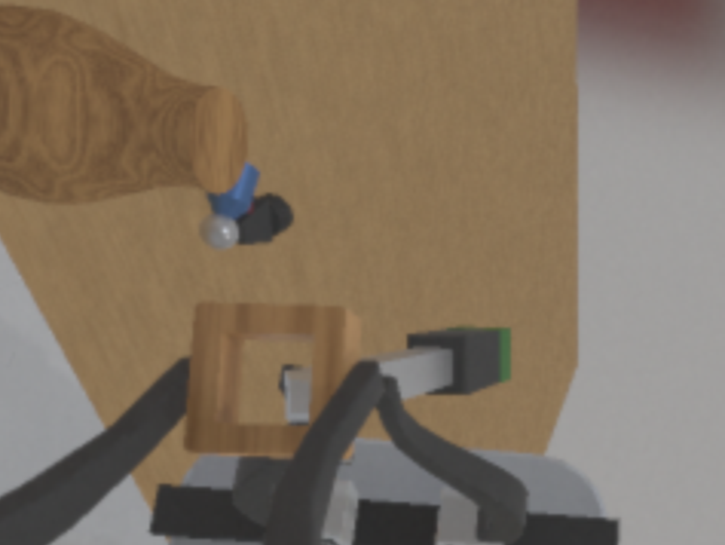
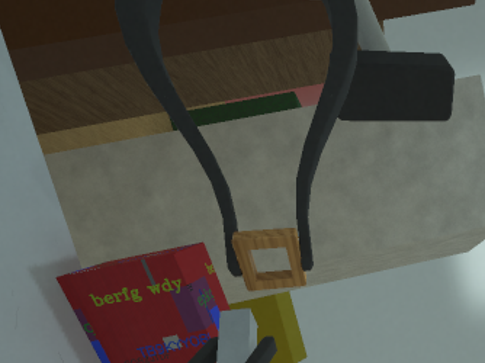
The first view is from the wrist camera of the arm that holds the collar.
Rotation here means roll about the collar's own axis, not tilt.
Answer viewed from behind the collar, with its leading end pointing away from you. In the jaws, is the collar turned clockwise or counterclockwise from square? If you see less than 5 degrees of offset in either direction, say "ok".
ok

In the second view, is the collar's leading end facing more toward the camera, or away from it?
Toward

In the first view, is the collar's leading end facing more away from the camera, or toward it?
Away
